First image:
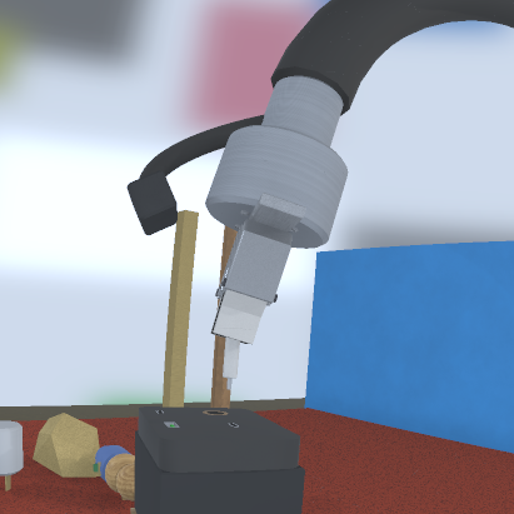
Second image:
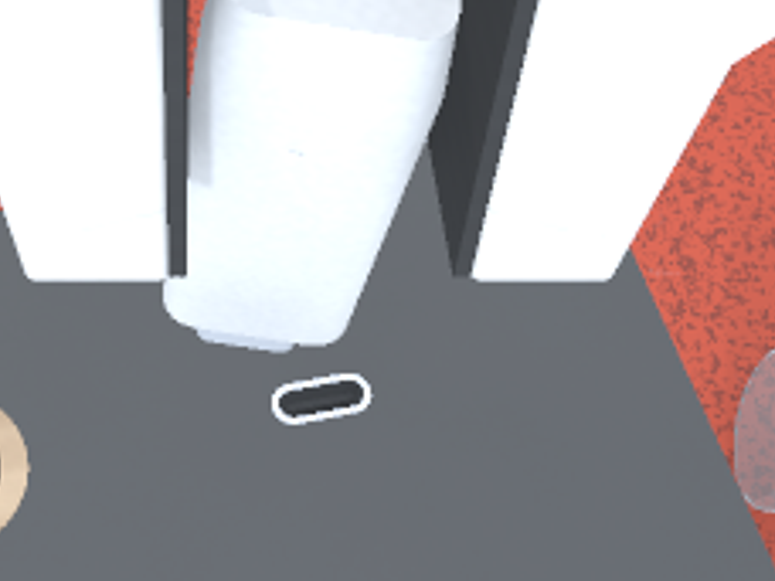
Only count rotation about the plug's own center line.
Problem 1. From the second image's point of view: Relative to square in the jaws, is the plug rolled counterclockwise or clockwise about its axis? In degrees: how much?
Clockwise, 7°

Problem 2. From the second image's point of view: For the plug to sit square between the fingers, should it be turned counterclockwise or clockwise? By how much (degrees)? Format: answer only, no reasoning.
Counterclockwise, 7°
